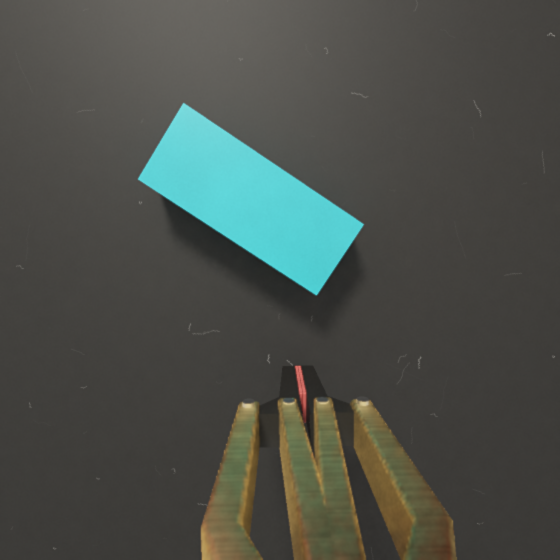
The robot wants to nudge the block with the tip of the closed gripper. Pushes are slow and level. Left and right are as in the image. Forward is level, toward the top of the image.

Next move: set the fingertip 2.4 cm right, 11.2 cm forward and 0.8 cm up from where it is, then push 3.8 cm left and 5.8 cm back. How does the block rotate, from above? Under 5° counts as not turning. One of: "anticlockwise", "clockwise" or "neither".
clockwise
